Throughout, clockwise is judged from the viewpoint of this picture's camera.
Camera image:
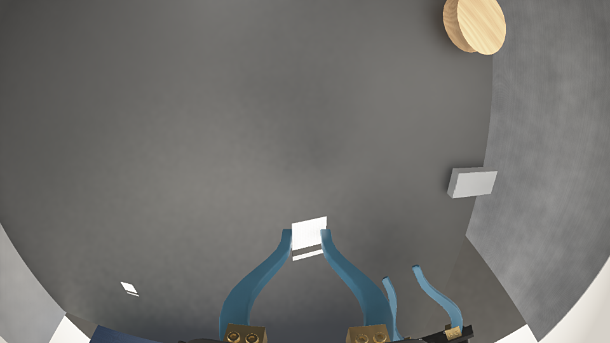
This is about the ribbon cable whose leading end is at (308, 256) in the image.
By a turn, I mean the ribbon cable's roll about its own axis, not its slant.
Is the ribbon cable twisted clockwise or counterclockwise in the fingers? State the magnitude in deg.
25° counterclockwise
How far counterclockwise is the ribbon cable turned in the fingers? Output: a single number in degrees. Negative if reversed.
+25
